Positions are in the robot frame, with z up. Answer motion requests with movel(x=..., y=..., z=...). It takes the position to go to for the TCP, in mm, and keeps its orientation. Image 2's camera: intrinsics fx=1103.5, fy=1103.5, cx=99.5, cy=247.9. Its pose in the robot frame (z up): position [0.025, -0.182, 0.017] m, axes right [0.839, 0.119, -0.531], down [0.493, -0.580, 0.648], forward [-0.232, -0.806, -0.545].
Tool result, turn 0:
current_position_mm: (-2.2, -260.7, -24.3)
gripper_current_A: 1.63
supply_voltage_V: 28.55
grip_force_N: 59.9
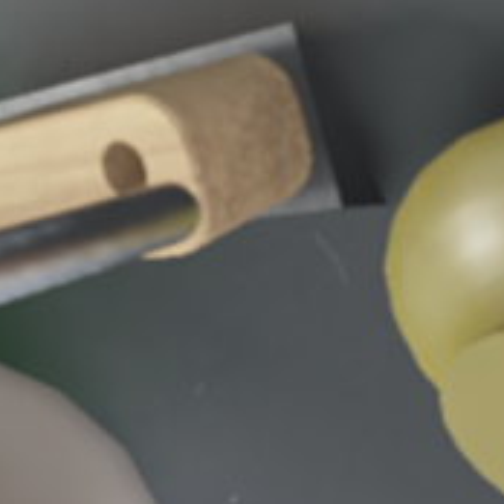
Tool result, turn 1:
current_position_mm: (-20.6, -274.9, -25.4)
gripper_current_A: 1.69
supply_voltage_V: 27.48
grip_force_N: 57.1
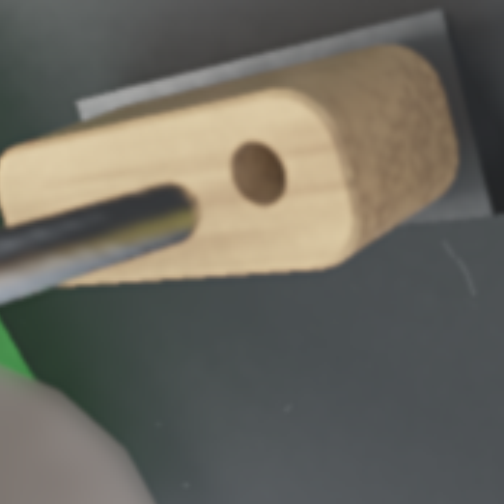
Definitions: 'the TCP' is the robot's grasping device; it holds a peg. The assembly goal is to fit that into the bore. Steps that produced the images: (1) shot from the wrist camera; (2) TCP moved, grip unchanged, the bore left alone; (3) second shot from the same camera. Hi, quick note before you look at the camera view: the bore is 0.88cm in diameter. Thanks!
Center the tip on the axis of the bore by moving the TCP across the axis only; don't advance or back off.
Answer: movel(x=-20.5, y=-274.8, z=-25.4)
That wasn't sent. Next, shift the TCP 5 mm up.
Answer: movel(x=-20.6, y=-274.9, z=-20.4)
